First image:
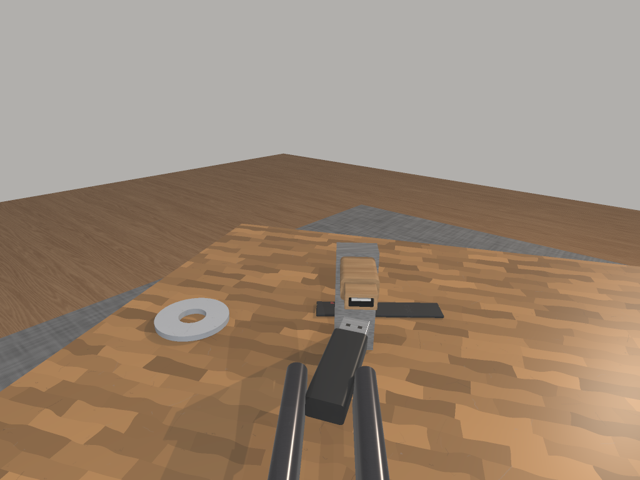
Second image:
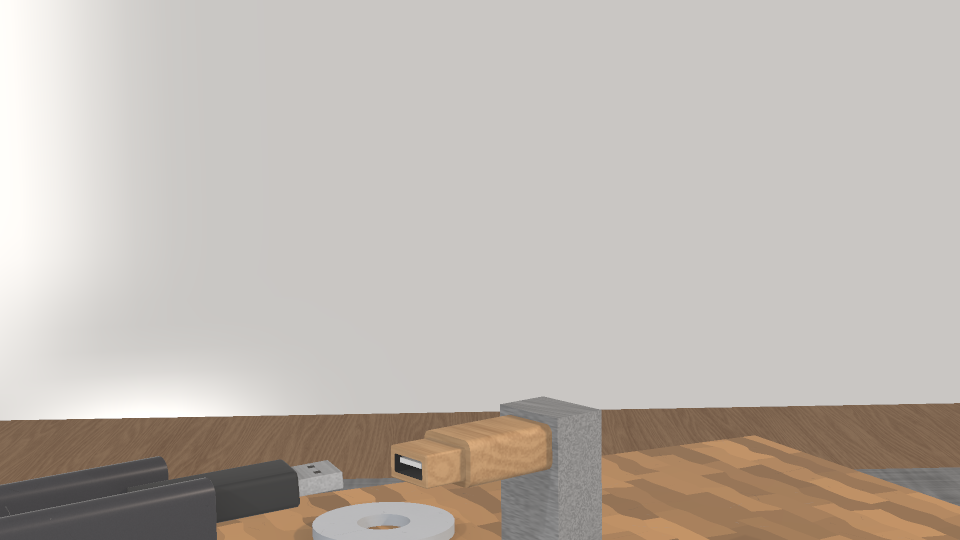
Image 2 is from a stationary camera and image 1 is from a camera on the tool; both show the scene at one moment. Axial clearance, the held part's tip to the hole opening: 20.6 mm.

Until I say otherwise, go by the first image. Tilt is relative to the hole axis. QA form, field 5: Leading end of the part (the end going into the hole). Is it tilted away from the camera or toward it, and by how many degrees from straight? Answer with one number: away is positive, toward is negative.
-2°
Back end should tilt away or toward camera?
toward
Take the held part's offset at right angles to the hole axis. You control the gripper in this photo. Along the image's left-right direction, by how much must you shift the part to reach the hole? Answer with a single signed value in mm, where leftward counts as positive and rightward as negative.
-3 mm
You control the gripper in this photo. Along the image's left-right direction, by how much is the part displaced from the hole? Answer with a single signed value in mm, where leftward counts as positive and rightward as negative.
+3 mm
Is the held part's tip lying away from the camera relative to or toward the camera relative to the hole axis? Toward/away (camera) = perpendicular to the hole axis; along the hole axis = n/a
Toward
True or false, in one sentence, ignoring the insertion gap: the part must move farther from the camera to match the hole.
True, it must move farther from the camera.
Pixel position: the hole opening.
x=361, y=302
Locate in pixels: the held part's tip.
x=356, y=322
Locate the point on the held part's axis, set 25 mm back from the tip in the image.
x=343, y=359
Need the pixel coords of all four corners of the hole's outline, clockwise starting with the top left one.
x=348, y=297, x=374, y=298, x=373, y=307, x=348, y=306
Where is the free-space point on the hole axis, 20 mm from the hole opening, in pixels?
x=363, y=324
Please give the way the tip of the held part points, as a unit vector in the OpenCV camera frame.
[0.29, -0.40, 0.87]
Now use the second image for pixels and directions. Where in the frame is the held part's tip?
x=335, y=473
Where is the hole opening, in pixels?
x=408, y=466
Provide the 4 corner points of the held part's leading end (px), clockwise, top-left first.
x=328, y=459, x=342, y=471, x=344, y=488, x=329, y=476
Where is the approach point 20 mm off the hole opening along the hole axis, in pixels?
x=344, y=480
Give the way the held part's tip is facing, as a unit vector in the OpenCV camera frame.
[0.91, -0.12, 0.39]
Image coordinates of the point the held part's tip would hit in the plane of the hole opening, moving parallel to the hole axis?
x=400, y=460
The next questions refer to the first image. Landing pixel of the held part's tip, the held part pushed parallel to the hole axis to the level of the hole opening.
x=354, y=300
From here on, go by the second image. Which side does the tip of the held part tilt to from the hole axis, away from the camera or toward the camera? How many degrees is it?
15° toward
